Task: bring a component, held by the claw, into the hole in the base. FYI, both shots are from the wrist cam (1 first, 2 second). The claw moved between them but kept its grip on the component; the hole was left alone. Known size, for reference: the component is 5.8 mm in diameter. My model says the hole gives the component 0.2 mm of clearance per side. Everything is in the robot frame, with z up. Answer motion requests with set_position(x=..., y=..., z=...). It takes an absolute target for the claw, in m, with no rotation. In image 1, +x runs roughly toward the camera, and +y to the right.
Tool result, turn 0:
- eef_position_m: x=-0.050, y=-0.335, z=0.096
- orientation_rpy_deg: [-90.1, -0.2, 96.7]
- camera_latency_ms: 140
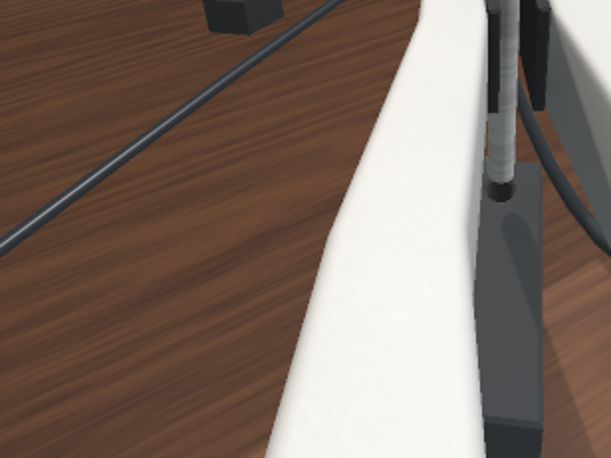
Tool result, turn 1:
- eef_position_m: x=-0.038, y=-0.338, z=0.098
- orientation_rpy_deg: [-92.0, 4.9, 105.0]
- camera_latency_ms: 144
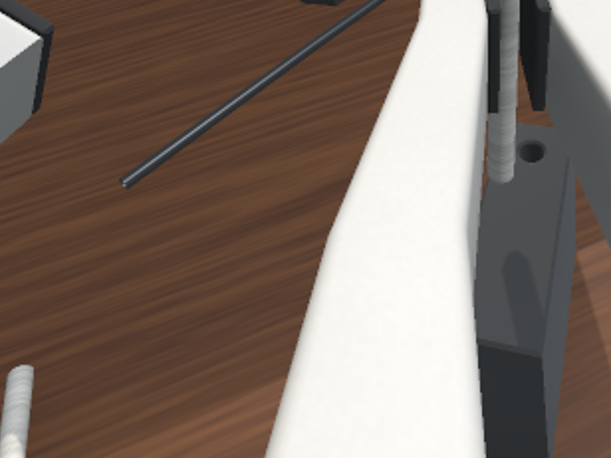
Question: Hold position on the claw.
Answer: set_position(x=-0.038, y=-0.338, z=0.098)

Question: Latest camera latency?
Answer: 144 ms

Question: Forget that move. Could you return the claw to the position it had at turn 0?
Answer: set_position(x=-0.050, y=-0.335, z=0.096)
